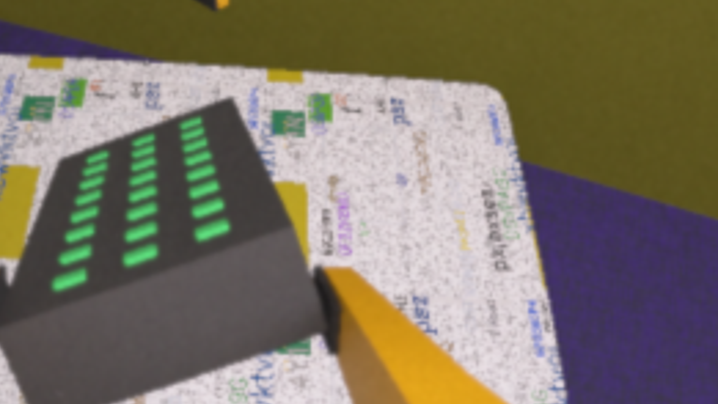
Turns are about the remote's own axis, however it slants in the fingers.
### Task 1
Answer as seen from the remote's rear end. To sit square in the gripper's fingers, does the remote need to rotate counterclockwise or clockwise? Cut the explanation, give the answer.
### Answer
Clockwise
